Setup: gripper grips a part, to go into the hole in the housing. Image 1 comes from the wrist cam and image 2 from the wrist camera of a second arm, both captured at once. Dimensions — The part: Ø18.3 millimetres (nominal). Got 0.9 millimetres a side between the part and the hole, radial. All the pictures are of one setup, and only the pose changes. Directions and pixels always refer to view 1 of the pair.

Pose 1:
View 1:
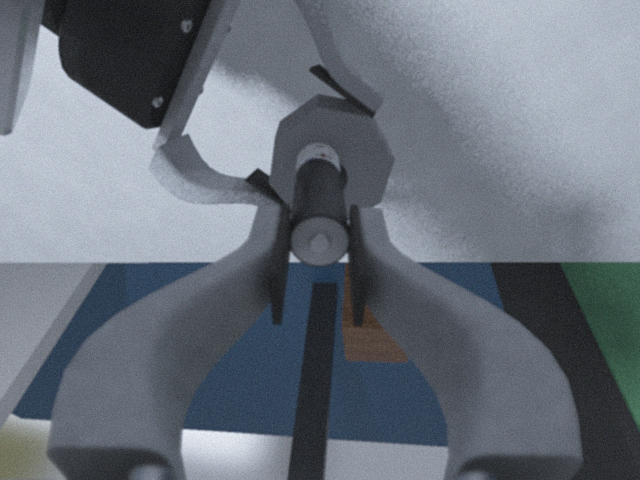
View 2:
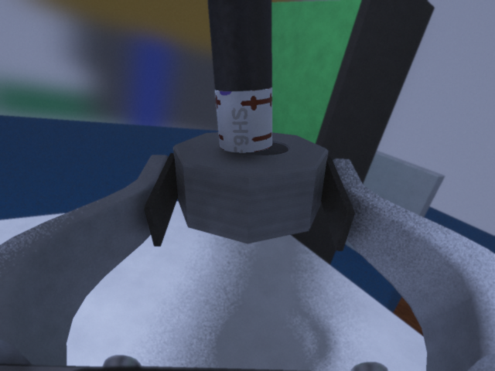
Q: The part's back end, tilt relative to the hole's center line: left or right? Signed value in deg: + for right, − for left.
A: 1
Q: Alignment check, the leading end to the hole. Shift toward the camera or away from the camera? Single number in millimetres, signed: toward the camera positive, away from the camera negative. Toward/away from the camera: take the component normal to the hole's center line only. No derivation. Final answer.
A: -9.3
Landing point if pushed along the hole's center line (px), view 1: (317, 160)

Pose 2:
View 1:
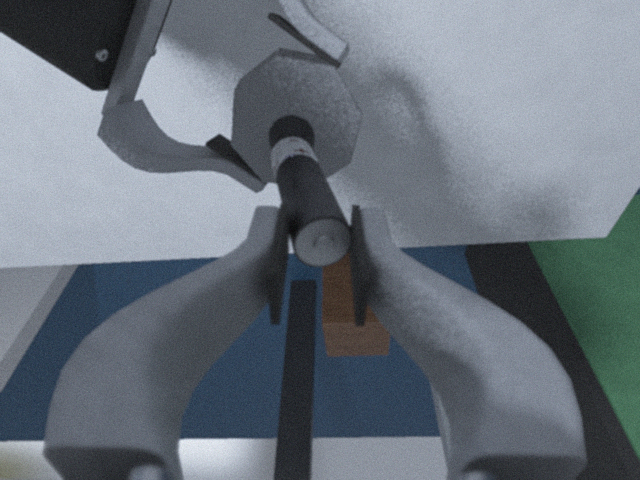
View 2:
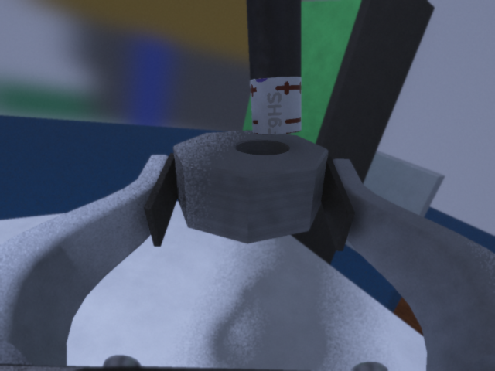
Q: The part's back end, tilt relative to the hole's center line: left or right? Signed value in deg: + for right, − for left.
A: 8
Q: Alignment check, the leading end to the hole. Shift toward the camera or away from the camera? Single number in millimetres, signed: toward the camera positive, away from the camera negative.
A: 6.4
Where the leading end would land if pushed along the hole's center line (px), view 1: (291, 152)

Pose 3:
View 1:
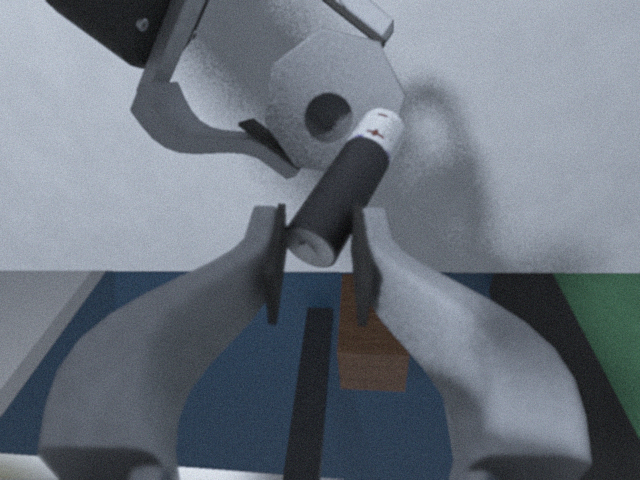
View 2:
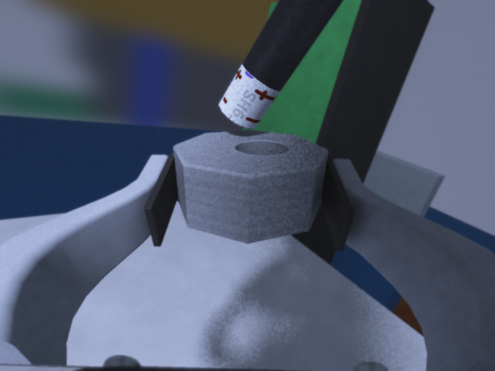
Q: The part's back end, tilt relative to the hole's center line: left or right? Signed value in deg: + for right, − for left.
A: -26
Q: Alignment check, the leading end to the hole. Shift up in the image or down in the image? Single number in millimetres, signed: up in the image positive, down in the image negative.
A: 2.2
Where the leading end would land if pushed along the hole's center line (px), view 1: (380, 124)

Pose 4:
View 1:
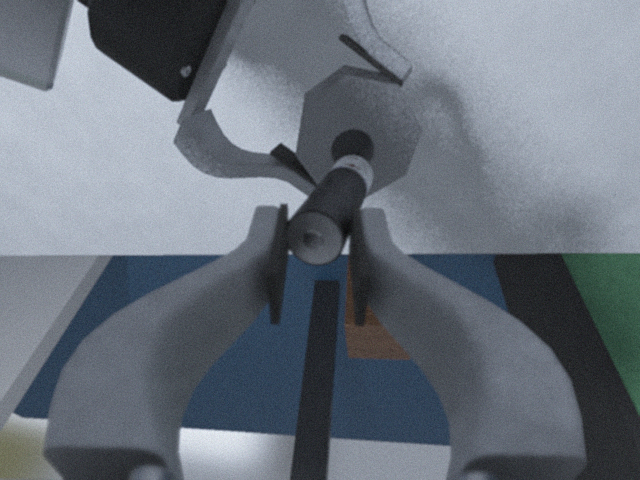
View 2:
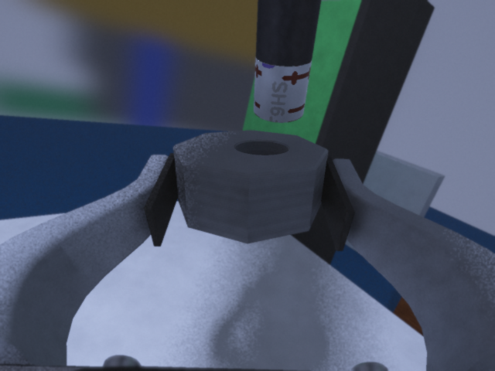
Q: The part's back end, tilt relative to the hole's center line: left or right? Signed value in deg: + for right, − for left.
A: -12
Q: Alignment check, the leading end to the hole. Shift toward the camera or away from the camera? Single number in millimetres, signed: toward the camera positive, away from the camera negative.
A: 6.2
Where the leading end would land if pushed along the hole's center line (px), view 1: (350, 164)

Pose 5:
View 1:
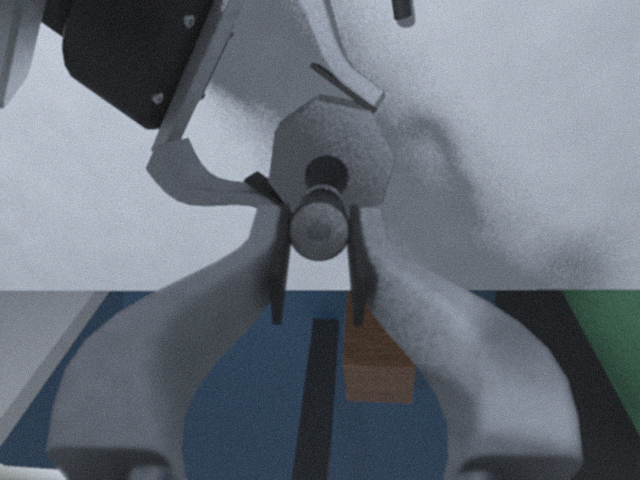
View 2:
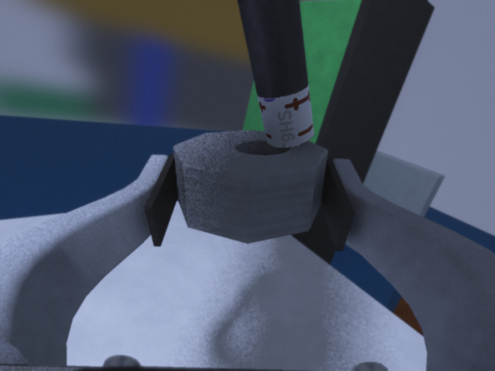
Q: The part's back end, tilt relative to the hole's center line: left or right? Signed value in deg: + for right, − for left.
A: -1
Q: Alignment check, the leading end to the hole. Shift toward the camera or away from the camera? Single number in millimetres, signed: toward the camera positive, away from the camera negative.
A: 12.1
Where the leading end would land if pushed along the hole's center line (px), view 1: (322, 202)
